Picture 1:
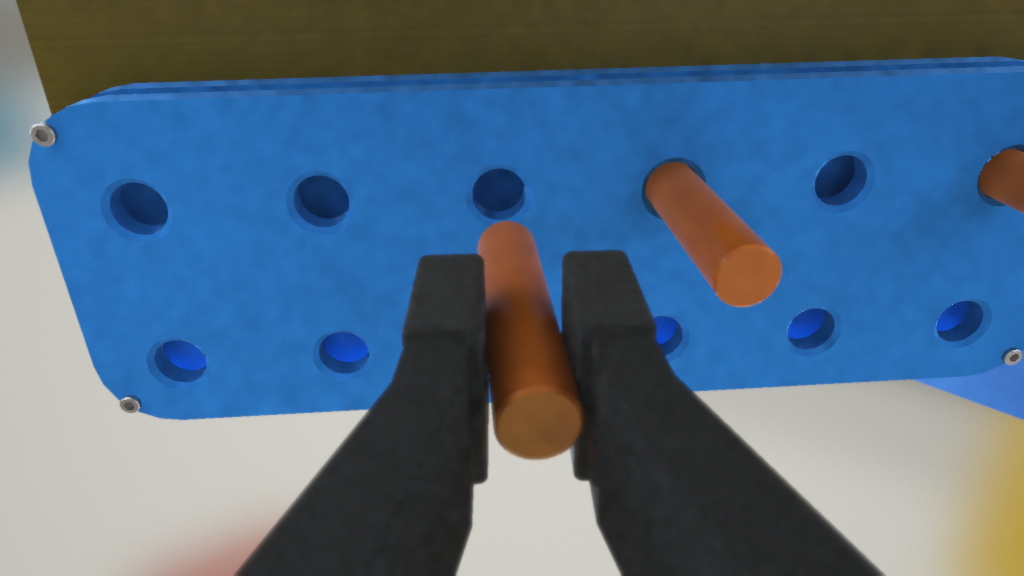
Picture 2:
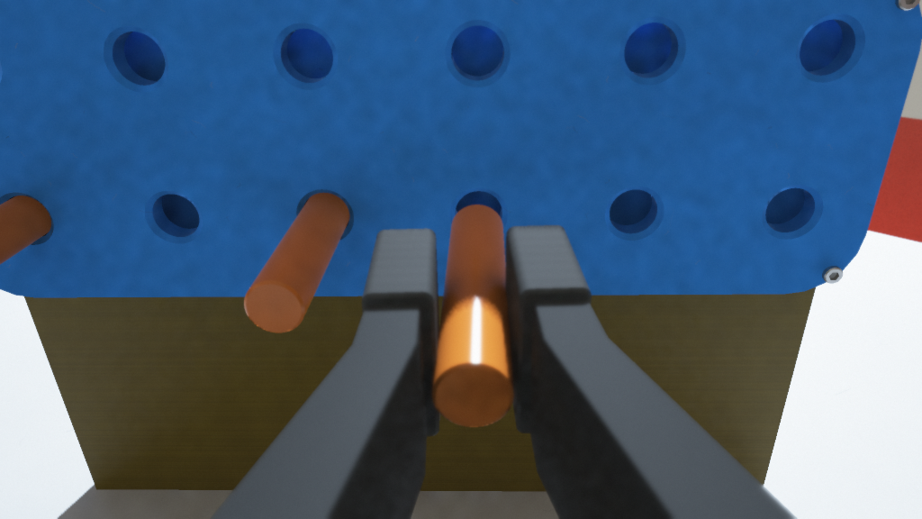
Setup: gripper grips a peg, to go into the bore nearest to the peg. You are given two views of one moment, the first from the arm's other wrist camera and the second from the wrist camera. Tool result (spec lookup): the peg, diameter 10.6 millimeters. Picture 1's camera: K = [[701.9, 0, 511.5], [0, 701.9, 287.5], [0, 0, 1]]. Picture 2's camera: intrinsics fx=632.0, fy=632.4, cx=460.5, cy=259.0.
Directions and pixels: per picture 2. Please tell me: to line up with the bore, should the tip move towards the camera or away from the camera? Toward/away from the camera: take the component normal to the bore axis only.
Away

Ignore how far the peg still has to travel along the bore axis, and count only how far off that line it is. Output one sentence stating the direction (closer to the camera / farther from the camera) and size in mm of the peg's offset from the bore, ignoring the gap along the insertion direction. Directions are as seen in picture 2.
The peg is 4.0 mm closer to the camera.

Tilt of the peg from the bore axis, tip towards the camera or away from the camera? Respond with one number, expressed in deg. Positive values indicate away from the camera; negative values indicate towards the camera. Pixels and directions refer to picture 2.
-1

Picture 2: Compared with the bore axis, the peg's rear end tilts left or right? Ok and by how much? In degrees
Left, 1°

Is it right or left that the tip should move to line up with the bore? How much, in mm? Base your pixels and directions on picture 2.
Right, 0.3 mm
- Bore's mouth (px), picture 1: (499, 196)
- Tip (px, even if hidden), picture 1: (506, 247)
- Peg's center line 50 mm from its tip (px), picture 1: (536, 409)
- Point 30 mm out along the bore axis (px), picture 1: (509, 257)
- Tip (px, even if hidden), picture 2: (477, 227)
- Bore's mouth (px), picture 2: (478, 215)
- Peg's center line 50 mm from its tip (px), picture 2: (473, 381)
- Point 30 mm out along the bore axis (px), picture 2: (479, 276)
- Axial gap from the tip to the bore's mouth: 16.4 mm
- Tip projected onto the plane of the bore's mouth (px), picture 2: (477, 198)
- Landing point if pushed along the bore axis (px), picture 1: (501, 215)
